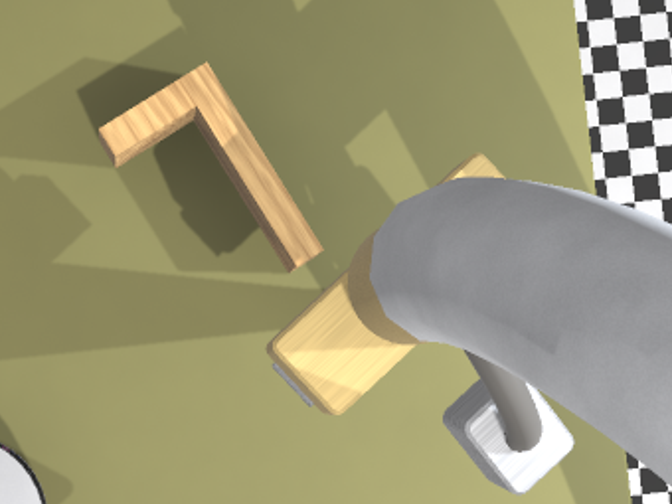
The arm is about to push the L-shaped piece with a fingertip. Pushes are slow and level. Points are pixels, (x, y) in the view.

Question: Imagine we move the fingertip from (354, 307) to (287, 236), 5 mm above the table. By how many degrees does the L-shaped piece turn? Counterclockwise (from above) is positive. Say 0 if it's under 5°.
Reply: 0
